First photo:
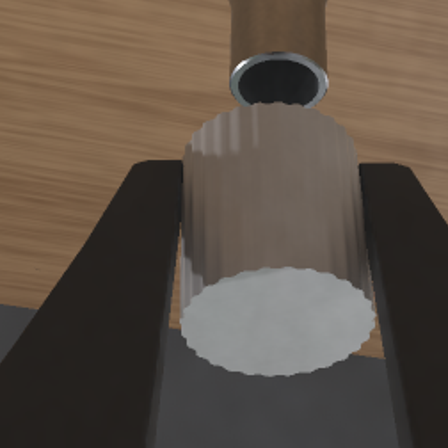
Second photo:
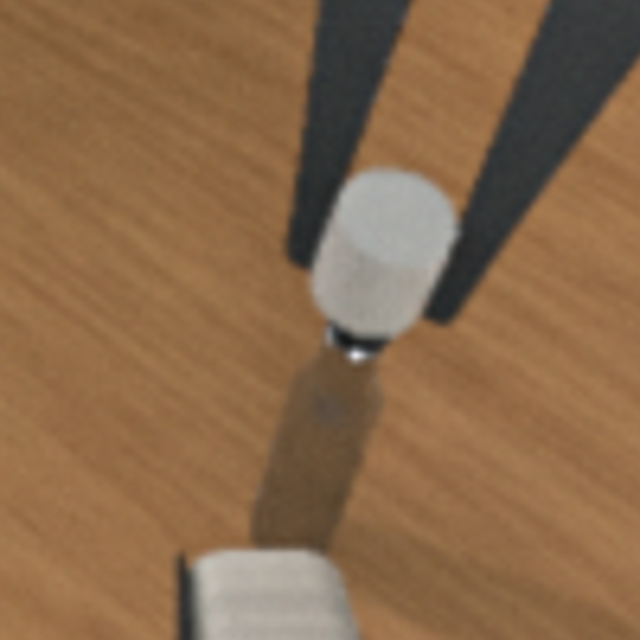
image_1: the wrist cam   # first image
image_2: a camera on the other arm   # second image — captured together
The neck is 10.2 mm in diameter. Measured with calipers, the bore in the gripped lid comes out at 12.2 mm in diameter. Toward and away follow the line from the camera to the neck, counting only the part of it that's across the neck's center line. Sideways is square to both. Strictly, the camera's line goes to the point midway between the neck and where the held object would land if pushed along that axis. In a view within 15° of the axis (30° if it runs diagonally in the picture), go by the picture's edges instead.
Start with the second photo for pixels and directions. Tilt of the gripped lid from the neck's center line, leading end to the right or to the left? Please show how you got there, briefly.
Leading end at (366, 288)
10 mm back along its center line: (382, 250)
If it were straight, that would be at (379, 251)
The difference has a component of 2.9 px to the right
At about 7.1 px/mm, that's 2.9 / 7.1 = 0.4 mm
Its rear end leans asin(0.4 / 10) = 2° that way, so its leading end points to the left
So: Left

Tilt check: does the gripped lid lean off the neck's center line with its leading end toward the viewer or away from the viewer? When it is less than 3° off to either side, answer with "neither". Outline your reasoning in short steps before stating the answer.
If it were straight, the gripped lid would be seen about 35° from end-on
It's seen about 37° from end-on
Its rear end leans 37 - 35 = 2° away from the viewer, so its leading end points toward the viewer
So: neither

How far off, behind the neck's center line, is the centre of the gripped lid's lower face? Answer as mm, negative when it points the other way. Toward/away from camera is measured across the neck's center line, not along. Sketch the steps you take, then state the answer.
The second photo: leading end at (366, 288), neck at (359, 328)
The first photo: leading end at (269, 160), neck at (278, 86)
Let g be the gap along the axis, d the offset away from the second photo's camera, and s the offset to the right in the second photo
s ≈ -0.9 mm
In the second photo it looks 5.9 mm out along the axis: 0.55 g + 0.84 d = 5.9
In the first photo it looks 7.2 mm out along the axis: 0.76 g - 0.65 d - 0.03 s = 7.2
Solving: g = 9.9 mm, d = 0.5 mm
So: 0.5
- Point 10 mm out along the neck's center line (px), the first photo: (279, 164)
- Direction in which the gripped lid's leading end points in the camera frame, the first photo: [-0.03, -0.67, 0.74]
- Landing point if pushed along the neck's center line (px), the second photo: (354, 323)
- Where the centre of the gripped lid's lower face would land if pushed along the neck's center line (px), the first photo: (269, 82)

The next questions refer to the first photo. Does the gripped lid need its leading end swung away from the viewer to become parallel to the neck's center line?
No

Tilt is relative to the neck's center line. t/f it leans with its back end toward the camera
true
